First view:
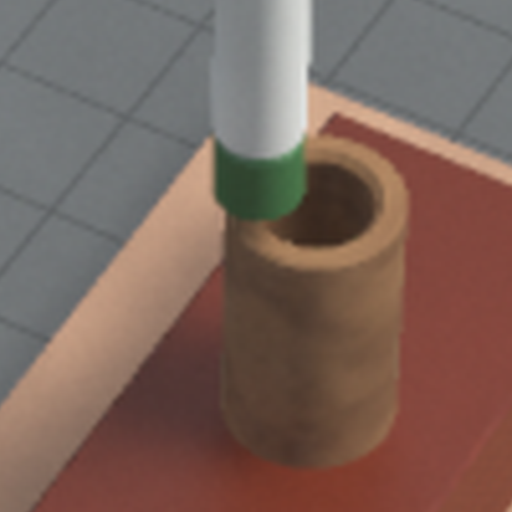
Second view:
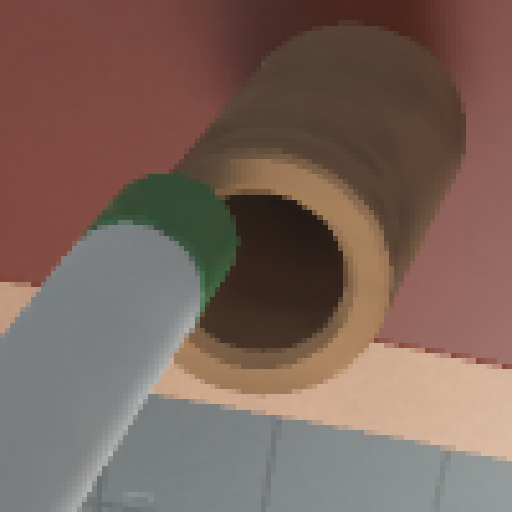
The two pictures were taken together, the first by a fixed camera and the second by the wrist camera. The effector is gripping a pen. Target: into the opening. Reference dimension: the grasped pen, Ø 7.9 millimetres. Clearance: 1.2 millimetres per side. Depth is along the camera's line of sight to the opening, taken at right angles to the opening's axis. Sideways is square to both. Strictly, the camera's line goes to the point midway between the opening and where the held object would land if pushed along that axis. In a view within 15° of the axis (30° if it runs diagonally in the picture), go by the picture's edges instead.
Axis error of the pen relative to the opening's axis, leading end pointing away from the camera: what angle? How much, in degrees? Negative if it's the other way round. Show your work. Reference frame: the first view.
If it were straight, the pen would be seen about 43° from end-on
It's seen about 43° from end-on
Its tail end leans 43 - 43 = 0°
=> 0
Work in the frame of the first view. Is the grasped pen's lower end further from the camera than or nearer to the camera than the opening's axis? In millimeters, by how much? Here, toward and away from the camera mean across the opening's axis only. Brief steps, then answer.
The first view: leading end at [257, 195], opening at [316, 198]
The second view: leading end at [173, 231], opening at [255, 277]
Let g be the gap along the axis, d the offset away from the first view's camera, and s the offset to the right in the first view
s ≈ -5.0 mm
In the first view it looks 0.1 mm out along the axis: 0.68 g + 0.73 d + 0.01 s = 0.1
In the second view it looks 0.0 mm out along the axis: 0.44 g - 0.68 d + 0.58 s = 0.0
Solving: g = 2.8 mm, d = -2.4 mm
=> Nearer, 2.4 mm
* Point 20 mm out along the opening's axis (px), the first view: [322, 35]
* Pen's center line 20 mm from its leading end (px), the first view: [261, 30]
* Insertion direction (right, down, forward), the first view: [0.00, 0.63, 0.78]
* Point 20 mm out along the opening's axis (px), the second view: [162, 428]
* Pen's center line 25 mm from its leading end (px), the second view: [33, 426]
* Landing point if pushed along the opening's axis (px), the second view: [186, 213]
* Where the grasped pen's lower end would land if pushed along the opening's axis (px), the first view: [256, 218]
